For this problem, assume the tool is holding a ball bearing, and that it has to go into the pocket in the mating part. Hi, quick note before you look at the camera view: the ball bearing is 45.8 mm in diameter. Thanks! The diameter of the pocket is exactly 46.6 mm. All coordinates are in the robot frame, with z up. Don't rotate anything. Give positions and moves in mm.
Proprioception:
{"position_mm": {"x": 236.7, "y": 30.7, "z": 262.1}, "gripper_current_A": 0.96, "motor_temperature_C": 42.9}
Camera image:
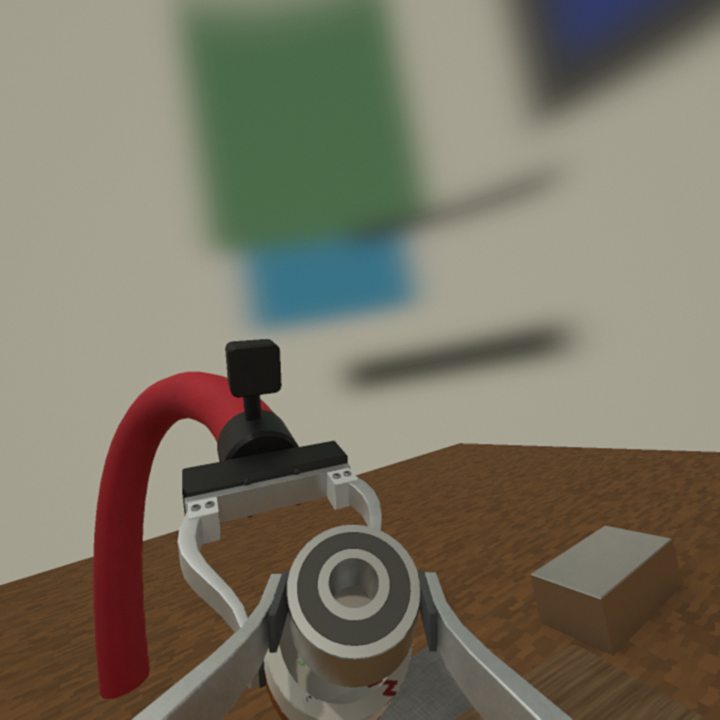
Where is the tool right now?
{"x": 236.7, "y": 30.7, "z": 262.1}

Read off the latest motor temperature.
42.9 C
